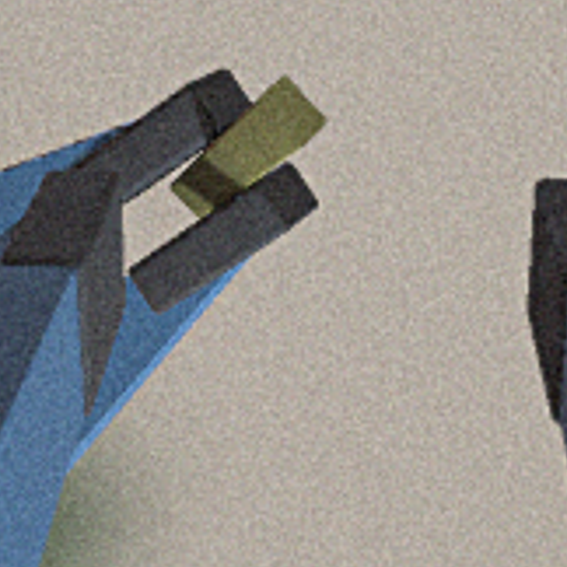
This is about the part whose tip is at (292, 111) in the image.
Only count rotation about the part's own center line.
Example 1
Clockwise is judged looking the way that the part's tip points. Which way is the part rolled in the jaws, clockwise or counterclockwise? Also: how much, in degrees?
clockwise, 10 deg
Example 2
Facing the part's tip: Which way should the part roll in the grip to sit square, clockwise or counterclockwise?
clockwise
